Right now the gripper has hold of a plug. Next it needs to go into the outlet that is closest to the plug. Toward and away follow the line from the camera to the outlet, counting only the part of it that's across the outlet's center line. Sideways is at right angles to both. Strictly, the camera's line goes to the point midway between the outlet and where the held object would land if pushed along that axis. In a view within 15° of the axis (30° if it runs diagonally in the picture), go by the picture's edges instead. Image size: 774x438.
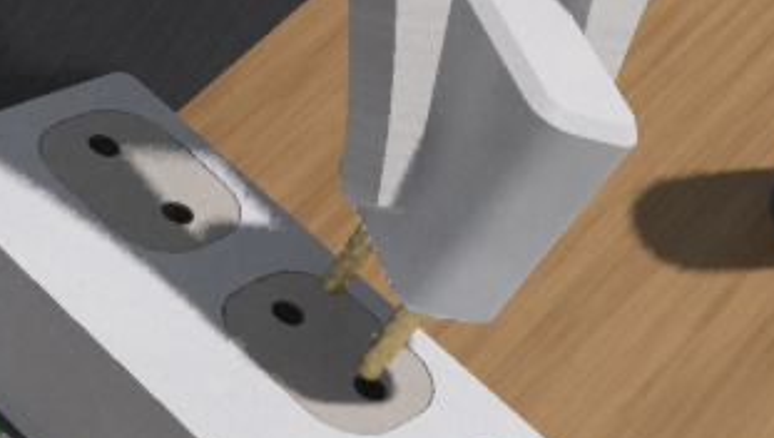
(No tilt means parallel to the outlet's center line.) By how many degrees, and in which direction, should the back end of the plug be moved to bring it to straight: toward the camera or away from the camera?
5.0°, toward the camera
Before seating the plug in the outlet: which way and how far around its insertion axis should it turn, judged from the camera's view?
counterclockwise 29.4°
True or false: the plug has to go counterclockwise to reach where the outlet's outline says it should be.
True.
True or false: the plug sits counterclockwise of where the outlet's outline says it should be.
False.
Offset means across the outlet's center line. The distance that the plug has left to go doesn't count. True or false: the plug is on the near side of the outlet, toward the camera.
False
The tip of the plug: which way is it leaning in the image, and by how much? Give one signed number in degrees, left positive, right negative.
7.2°
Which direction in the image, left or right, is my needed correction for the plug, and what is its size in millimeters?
Left, 1 mm
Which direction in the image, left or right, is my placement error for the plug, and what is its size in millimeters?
Right, 1 mm
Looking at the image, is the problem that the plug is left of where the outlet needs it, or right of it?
It's right of it.
